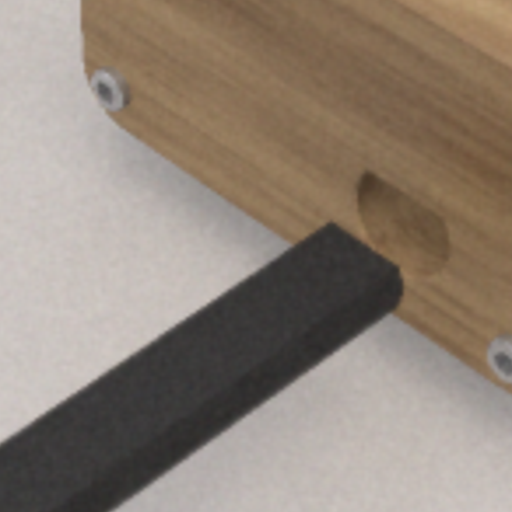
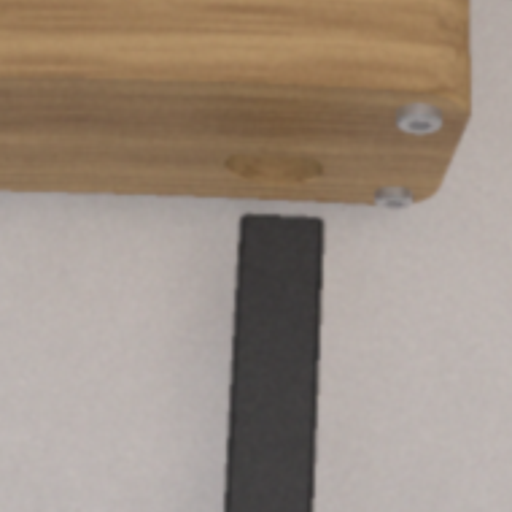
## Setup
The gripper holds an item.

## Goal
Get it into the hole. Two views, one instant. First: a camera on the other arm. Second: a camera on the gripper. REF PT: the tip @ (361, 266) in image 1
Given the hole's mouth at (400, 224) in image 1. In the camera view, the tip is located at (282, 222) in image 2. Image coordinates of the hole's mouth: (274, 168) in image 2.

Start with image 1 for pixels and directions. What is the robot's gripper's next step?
Shift the item 1.0 mm up in the image and 0.7 mm farther from the camera. Then push it straight in.
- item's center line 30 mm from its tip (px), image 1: (113, 438)
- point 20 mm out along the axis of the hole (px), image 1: (244, 333)
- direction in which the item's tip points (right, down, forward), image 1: [0.73, -0.52, 0.45]
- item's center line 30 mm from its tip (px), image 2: (269, 488)
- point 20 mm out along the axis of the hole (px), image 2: (265, 338)
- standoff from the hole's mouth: 6.5 mm
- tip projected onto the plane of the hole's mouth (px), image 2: (284, 168)
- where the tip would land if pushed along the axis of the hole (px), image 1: (410, 231)

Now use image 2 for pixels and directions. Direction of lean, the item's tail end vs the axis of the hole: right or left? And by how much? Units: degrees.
0°
